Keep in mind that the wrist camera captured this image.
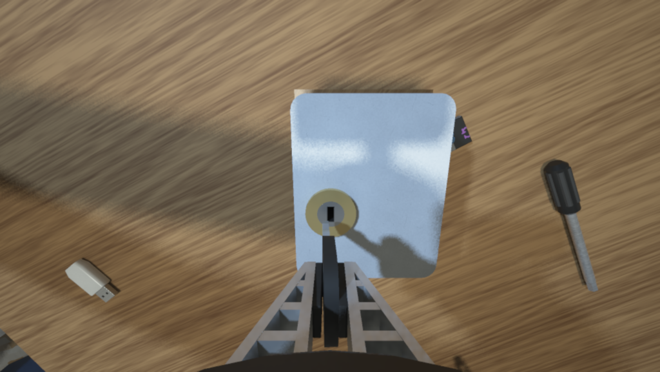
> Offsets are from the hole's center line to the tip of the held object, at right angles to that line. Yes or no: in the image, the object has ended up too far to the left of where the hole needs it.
Yes
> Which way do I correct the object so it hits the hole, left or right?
right
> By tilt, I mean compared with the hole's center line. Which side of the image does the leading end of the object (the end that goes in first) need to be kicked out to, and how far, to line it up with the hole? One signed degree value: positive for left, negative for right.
-2.5°
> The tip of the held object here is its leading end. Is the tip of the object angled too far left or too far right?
Too far left
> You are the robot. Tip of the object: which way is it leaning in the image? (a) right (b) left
b
